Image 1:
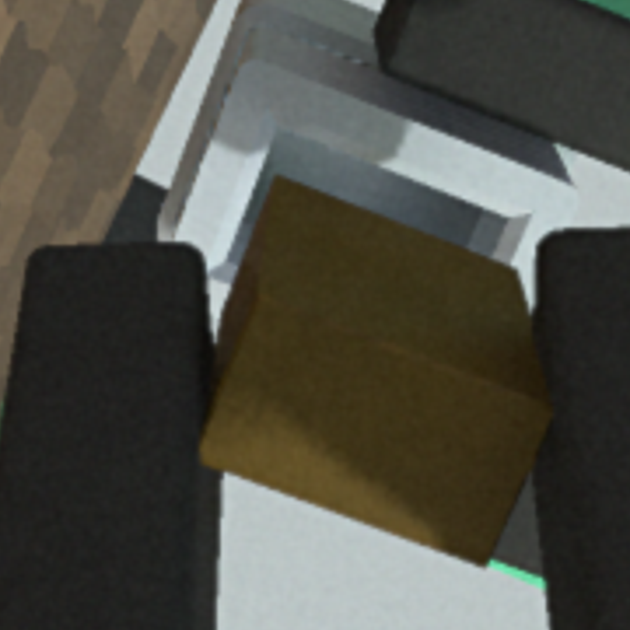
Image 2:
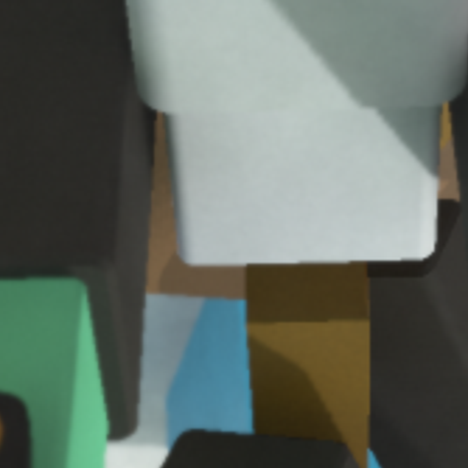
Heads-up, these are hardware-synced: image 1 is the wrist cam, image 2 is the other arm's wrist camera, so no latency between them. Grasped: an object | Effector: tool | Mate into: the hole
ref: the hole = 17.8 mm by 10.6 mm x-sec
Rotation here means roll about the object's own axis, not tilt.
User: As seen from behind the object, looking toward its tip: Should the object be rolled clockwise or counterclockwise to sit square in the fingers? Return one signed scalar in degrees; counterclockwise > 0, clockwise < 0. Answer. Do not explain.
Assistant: 24
